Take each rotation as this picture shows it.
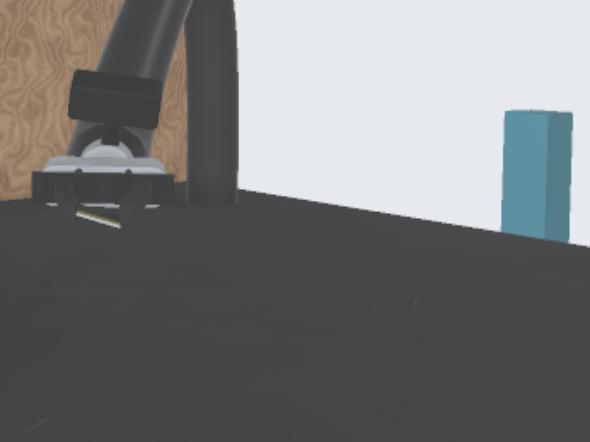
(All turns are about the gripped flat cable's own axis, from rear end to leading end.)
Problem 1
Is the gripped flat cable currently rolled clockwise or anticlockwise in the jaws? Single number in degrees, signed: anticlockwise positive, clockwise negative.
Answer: -15

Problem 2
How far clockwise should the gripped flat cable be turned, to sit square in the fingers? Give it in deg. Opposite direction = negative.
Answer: -15
